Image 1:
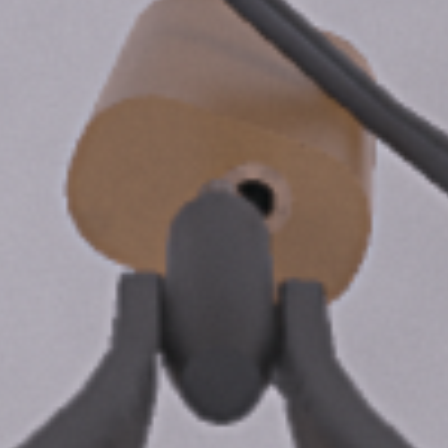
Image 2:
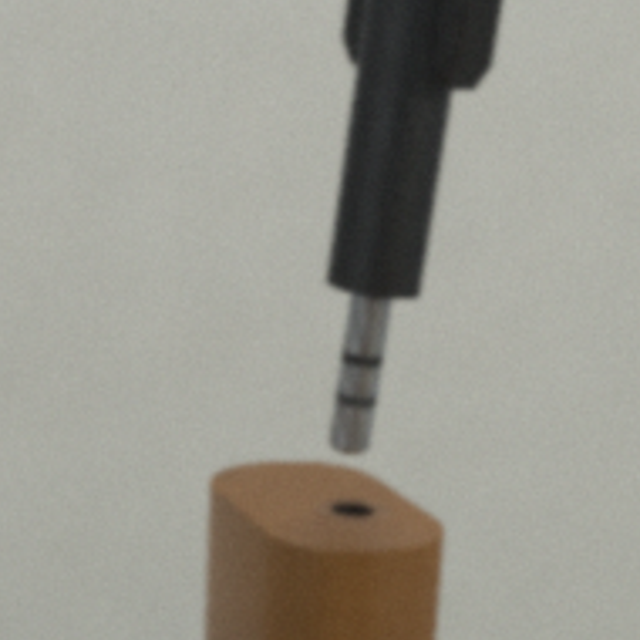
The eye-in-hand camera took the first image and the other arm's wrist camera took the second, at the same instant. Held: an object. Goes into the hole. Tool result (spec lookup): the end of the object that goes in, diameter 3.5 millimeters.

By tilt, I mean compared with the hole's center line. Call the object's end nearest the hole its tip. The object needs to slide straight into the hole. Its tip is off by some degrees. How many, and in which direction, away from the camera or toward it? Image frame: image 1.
4 degrees, away from the camera.
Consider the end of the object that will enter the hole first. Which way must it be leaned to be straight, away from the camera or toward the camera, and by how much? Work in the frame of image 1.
Toward the camera, 4°
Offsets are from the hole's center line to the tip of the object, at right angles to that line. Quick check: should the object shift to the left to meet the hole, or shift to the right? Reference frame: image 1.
It should shift to the right.
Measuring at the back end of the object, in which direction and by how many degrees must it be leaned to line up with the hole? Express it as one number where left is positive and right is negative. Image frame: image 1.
+4°
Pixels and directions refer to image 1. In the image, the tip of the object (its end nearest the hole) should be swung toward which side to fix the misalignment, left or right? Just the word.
right
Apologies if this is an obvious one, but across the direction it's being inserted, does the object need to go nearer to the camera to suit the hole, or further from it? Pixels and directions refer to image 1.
further
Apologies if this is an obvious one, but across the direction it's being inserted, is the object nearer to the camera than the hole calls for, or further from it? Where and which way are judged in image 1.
nearer
